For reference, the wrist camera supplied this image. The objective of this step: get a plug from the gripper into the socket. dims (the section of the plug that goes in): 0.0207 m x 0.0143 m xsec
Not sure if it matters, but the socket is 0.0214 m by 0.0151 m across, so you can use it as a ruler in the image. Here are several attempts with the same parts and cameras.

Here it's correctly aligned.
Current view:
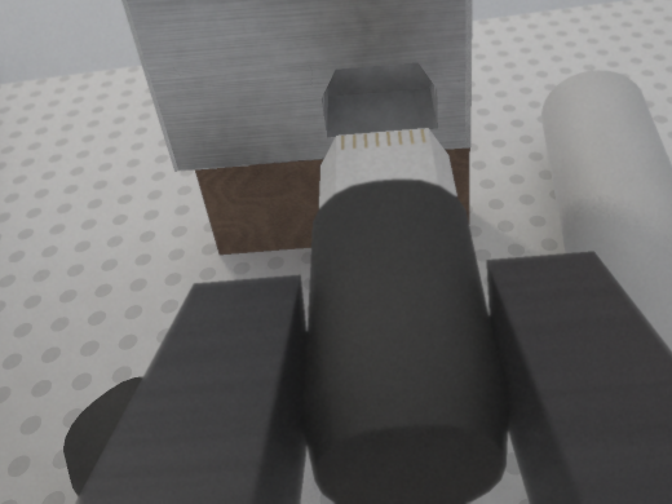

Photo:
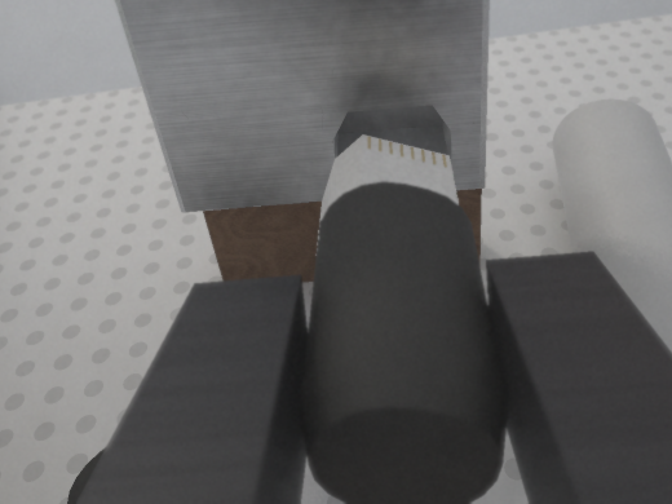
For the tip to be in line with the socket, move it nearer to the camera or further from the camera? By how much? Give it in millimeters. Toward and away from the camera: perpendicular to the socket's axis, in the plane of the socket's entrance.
further, 1.8 mm

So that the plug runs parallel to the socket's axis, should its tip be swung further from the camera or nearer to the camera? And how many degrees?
nearer, 5°

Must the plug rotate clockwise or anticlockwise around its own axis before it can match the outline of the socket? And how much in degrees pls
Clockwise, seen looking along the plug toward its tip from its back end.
anticlockwise, 20°

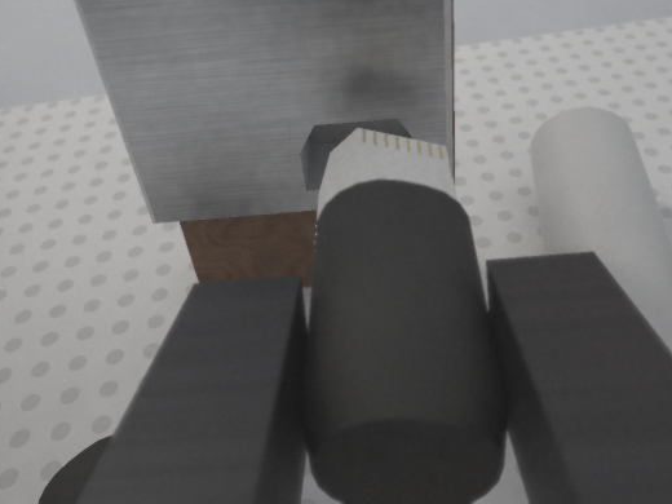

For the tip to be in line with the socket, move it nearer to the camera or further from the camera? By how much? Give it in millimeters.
further, 6.0 mm

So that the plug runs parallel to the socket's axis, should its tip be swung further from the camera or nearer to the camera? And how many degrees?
nearer, 2°

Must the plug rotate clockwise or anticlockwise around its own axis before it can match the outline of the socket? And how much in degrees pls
anticlockwise, 19°

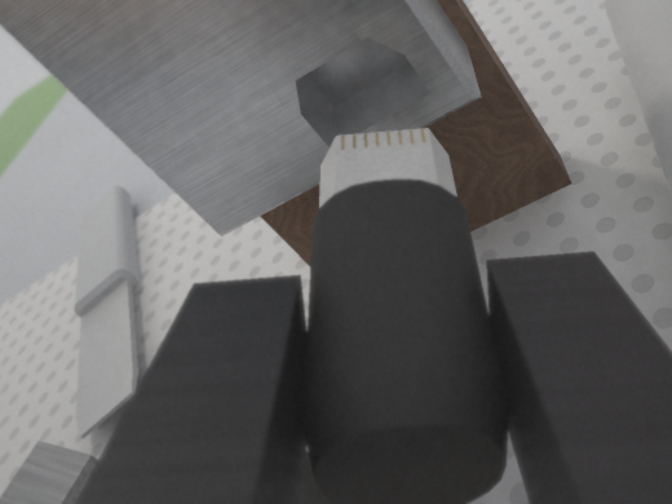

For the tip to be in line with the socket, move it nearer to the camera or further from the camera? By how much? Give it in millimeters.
nearer, 6.8 mm

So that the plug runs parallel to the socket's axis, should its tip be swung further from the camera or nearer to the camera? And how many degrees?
further, 2°

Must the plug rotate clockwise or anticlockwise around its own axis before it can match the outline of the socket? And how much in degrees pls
anticlockwise, 29°

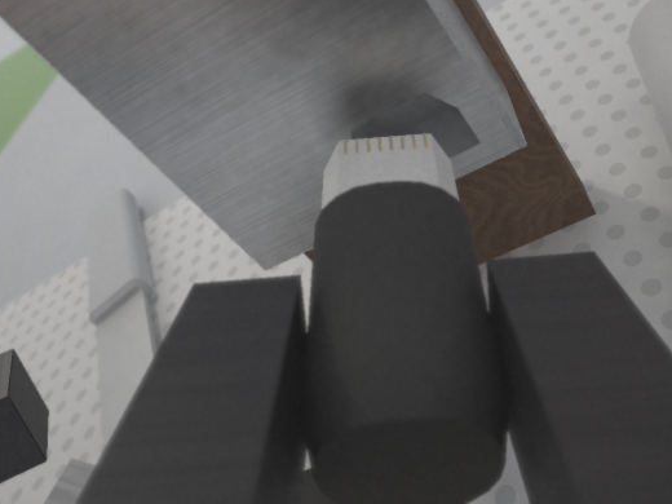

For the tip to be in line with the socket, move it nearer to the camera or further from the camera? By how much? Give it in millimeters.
further, 2.2 mm

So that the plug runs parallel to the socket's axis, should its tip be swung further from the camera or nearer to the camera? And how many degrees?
nearer, 2°

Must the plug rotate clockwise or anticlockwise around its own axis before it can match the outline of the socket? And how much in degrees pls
anticlockwise, 27°

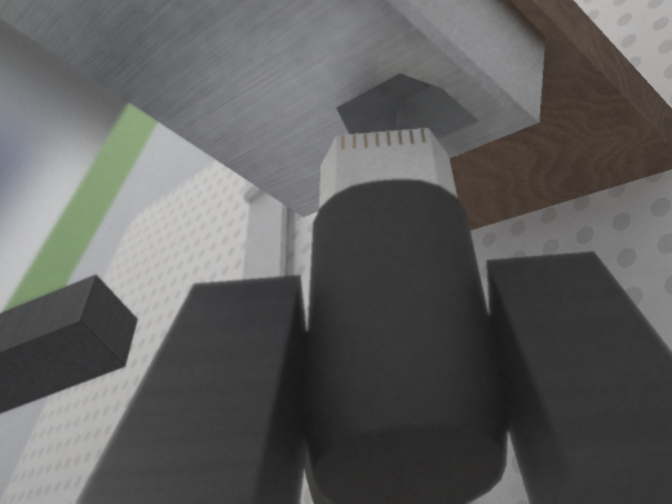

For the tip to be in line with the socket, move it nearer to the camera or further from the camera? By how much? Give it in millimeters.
nearer, 5.1 mm

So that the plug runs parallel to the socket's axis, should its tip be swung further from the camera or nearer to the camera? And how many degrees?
nearer, 18°

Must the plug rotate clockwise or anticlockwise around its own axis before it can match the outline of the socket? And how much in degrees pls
anticlockwise, 40°
